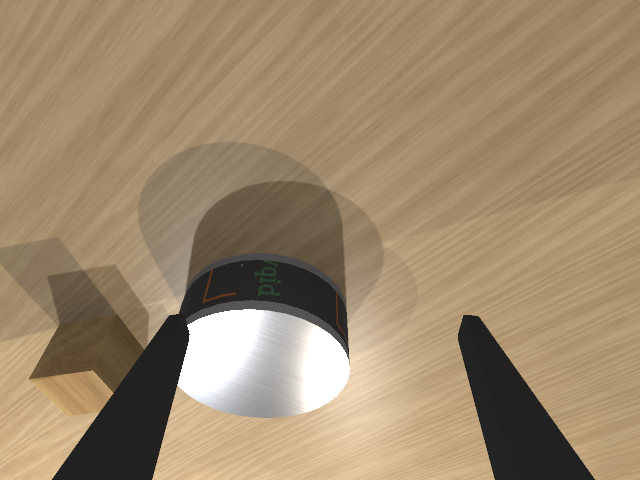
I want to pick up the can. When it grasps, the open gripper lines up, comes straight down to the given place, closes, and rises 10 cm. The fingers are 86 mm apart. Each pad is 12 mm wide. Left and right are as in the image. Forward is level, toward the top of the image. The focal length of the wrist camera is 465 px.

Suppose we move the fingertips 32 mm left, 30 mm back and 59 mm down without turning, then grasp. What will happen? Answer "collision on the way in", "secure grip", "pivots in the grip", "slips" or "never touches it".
slips
